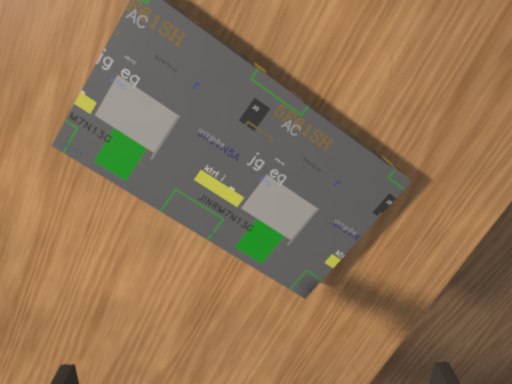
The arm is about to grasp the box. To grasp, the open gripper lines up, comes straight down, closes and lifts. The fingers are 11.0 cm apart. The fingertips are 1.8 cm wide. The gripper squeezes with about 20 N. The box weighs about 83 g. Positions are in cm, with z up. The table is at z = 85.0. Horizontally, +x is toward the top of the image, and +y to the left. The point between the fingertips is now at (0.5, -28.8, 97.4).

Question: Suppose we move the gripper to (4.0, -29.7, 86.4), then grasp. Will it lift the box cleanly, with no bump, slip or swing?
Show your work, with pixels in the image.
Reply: Open fingertips: (167, 165) and (377, 164)
Their height above the table: 1.4 cm
Way in: a finger hits the box at (385, 162).
Answer: No.

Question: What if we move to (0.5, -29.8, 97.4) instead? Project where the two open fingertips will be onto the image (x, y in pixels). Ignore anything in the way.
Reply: (114, 383) and (460, 381)

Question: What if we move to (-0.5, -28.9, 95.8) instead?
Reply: (104, 369) and (409, 367)
